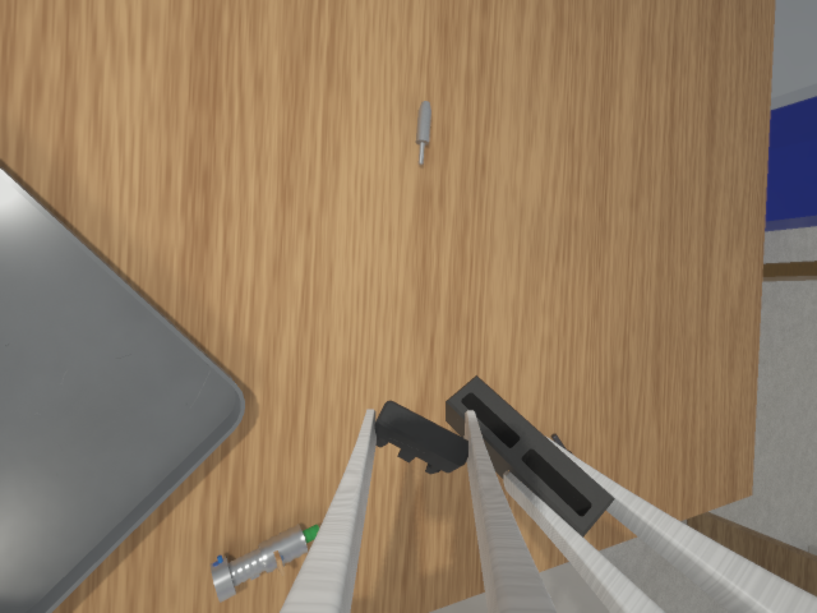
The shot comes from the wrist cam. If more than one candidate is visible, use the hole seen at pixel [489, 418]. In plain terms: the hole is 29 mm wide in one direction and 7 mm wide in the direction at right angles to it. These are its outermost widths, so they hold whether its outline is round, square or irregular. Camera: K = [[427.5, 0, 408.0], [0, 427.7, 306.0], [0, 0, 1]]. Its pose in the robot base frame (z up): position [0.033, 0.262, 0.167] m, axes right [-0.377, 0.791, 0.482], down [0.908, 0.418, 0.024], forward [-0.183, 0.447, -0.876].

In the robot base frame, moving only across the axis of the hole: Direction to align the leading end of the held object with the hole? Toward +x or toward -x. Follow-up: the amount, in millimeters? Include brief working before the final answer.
Move to the right ≈ 34.3 mm, along [-0.35, 0.75, 0.57]
Move further from the camera ≈ 17.6 mm, along [-0.85, 0.01, -0.53]
x: 34.3 × -0.35 + 17.6 × -0.85 = -27.0 mm
=> -x, 27.0 mm

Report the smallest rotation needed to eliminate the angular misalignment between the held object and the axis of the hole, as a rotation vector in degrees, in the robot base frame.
[15, -7, 2]

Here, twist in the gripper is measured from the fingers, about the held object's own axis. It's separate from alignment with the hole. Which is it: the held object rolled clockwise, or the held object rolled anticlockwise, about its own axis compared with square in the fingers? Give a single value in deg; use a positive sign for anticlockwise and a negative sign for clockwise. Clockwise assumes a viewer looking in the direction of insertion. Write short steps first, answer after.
Across its leading end, its midline runs from [378, 438] to [433, 468]
Square in the fingers, that would run from [375, 451] to [436, 454]
So it's rolled about 24° clockwise
=> -24

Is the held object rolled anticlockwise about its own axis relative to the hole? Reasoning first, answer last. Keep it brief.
Across its leading end, its midline runs from [378, 438] to [433, 468]
Matched to the hole, that would run from [386, 428] to [426, 479]
So it's rolled about 25° anticlockwise
=> Yes

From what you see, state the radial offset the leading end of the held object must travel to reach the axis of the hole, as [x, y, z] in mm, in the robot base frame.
[-26.8, 25.8, 10.1]

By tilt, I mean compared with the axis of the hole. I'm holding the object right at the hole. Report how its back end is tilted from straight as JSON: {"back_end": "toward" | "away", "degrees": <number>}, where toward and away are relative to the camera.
{"back_end": "toward", "degrees": 9}

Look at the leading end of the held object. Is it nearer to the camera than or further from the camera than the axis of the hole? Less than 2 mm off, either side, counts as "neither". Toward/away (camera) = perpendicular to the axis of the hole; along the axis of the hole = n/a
Nearer

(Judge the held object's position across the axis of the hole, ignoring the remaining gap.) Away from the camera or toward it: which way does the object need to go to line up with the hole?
away

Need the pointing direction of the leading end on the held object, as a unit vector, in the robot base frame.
[0.34, 0.45, -0.82]

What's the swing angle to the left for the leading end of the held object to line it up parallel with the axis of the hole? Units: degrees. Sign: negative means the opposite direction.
-14

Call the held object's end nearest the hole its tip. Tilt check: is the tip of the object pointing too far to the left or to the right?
left

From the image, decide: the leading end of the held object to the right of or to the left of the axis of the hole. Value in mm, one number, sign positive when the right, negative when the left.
-34.3

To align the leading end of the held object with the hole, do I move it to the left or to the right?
Right

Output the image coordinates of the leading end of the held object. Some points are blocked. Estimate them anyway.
[406, 453]

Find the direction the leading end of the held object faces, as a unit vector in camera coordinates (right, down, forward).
[-0.17, 0.48, 0.86]

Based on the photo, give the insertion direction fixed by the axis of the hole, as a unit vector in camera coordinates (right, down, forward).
[0.07, 0.62, 0.78]

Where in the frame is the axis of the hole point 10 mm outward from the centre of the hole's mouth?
[491, 408]

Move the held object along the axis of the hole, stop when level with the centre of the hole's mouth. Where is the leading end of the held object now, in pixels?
[406, 456]

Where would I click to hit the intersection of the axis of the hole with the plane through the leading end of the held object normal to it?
[490, 415]

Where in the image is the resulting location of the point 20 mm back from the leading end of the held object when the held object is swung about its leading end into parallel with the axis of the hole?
[402, 433]
